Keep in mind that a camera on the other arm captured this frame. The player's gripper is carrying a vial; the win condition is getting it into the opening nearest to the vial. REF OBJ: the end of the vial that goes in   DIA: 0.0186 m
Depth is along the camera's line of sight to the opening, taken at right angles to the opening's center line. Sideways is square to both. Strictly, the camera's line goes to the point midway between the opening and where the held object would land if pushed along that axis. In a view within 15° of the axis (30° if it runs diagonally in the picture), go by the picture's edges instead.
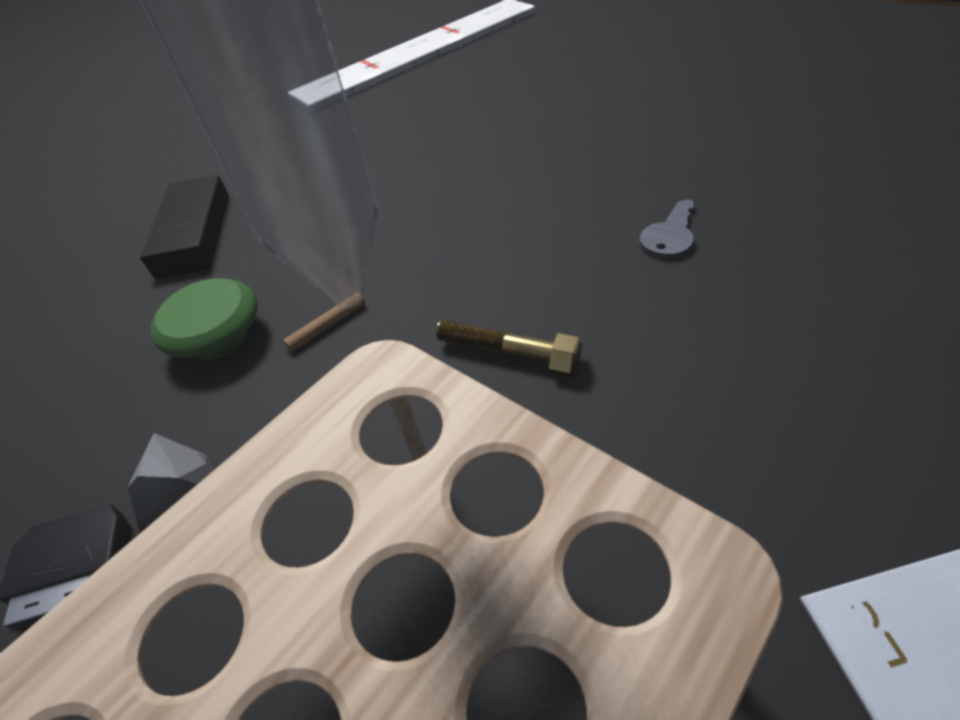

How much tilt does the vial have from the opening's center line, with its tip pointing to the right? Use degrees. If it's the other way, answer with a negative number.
0

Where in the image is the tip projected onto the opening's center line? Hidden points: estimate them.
x=350, y=299

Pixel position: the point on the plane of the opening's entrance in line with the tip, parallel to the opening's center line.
x=399, y=425

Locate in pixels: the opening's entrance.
x=399, y=425

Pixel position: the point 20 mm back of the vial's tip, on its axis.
x=311, y=199

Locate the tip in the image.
x=349, y=299

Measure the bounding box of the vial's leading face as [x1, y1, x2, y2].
[336, 290, 363, 308]

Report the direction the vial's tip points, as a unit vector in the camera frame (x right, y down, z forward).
[0.11, 0.66, 0.74]

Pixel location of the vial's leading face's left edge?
x=337, y=303

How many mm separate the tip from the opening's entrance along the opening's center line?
38.2 mm

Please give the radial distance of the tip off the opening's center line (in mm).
0.1 mm

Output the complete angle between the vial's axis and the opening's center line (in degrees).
0 degrees
